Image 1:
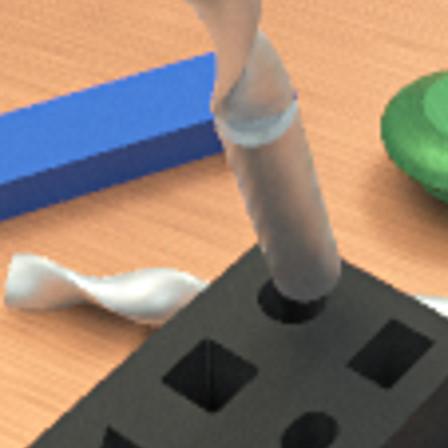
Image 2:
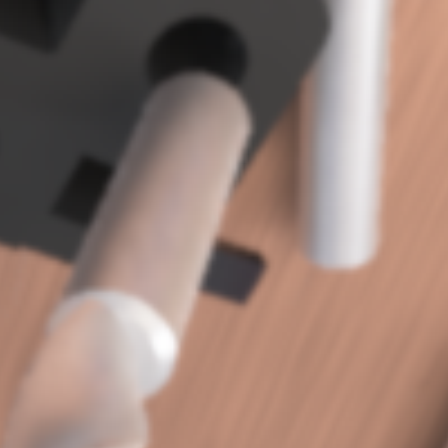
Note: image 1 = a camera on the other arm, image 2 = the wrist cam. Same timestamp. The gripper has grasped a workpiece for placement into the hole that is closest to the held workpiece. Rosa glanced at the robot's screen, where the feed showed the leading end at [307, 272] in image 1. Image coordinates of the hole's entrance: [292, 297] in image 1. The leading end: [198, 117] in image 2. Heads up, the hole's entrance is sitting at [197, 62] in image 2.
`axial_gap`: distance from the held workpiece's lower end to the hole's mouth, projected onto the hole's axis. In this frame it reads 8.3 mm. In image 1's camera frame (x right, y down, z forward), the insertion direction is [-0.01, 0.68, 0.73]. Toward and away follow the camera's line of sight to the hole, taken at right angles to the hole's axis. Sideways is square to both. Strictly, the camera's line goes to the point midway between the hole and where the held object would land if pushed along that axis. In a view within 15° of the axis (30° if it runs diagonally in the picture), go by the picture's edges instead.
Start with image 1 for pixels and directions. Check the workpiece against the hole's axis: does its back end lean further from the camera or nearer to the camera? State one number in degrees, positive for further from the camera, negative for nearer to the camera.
-17
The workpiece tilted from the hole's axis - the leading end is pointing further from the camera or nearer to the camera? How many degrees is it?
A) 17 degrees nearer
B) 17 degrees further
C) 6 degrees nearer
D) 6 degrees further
B
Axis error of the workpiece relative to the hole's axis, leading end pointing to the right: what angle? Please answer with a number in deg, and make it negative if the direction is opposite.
8
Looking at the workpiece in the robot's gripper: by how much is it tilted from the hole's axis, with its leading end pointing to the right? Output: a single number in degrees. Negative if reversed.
8
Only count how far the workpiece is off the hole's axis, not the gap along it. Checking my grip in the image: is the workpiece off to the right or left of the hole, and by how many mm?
Right, 2.8 mm
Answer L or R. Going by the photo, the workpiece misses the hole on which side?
R
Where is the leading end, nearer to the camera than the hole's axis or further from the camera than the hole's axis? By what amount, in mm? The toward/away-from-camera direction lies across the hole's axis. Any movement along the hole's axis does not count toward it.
nearer, 1.8 mm
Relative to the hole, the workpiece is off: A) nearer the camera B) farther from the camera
A
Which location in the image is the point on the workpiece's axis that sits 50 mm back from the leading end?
[258, 121]
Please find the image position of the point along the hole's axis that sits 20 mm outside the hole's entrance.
[289, 218]
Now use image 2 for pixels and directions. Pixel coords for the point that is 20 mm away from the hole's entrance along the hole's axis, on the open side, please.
[224, 141]
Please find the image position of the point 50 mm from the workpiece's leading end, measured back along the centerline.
[115, 330]
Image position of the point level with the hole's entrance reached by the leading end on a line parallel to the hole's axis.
[187, 86]
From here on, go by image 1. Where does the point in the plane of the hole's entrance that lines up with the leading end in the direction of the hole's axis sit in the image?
[308, 304]
